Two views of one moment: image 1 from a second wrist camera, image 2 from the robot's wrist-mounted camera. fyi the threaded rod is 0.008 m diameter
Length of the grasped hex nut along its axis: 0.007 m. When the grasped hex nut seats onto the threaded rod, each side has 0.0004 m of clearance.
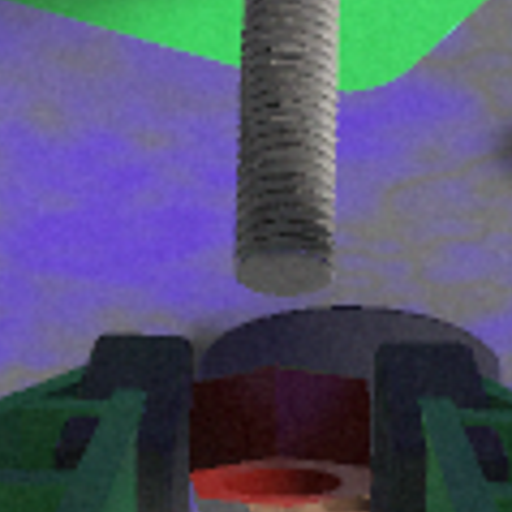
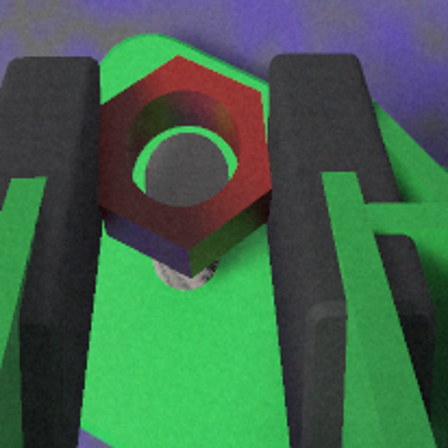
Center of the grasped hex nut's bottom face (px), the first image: [281, 393]
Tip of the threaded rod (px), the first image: [283, 276]
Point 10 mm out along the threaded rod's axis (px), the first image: [280, 396]
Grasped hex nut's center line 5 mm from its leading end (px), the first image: [282, 459]
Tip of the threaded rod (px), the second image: [186, 174]
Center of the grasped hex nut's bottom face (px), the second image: [186, 180]
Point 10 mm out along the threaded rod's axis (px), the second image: [187, 140]
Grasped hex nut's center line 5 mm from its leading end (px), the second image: [183, 155]
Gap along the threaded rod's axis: 1.11 cm
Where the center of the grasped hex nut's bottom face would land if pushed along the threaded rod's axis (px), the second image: [186, 214]
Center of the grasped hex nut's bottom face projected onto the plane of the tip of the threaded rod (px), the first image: [284, 257]
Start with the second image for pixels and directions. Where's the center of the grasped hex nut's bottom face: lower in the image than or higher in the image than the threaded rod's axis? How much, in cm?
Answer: 0.34 cm lower
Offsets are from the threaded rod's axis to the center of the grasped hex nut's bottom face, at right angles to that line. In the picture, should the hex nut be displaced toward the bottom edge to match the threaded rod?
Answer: No
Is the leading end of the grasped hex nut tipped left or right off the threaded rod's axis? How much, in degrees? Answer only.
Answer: 2.4 degrees right
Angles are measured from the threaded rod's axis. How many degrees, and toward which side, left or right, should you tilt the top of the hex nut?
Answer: 2.4 degrees, right
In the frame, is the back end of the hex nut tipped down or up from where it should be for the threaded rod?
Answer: up
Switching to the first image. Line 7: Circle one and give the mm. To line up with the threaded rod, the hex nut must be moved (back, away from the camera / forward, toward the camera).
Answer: Back, away from the camera, 3.4 mm
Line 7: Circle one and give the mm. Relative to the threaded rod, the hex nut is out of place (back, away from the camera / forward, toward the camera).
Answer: Forward, toward the camera, 3.4 mm
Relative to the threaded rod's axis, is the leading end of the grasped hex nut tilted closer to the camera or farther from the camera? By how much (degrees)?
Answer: 5.6 degrees closer
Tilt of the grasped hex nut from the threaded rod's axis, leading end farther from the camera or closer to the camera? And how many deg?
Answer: 5.6 degrees closer
